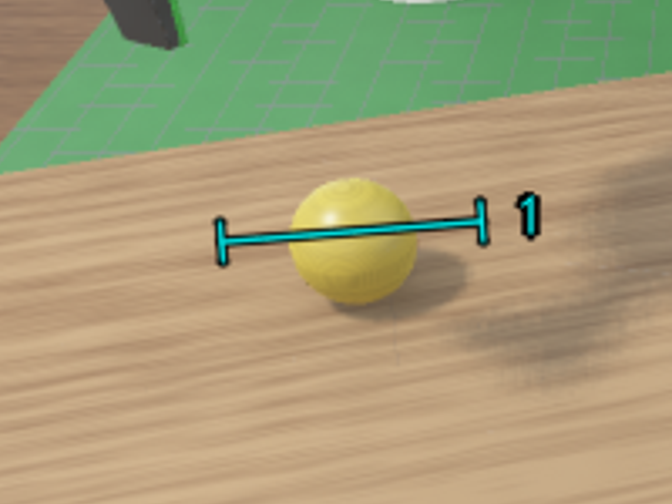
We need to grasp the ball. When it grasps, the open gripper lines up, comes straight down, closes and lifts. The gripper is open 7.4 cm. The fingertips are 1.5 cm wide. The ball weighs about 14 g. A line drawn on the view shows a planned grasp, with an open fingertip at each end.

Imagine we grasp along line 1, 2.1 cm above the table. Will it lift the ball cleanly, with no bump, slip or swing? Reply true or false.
true
